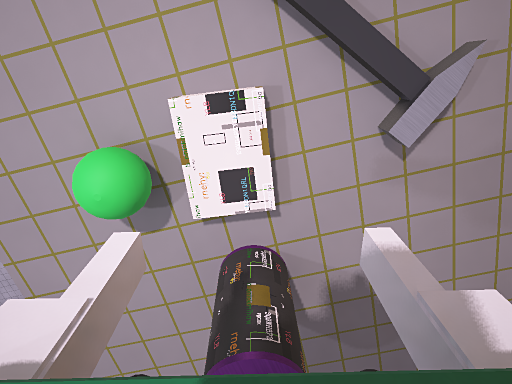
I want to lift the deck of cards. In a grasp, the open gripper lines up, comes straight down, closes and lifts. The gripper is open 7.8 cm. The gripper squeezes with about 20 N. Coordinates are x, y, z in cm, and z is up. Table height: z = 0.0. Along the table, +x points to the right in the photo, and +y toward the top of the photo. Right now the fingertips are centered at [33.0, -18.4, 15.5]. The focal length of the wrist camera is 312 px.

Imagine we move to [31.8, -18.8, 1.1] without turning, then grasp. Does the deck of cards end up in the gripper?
No.

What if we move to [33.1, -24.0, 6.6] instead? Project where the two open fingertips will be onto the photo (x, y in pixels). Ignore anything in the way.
[196, 249] and [310, 247]
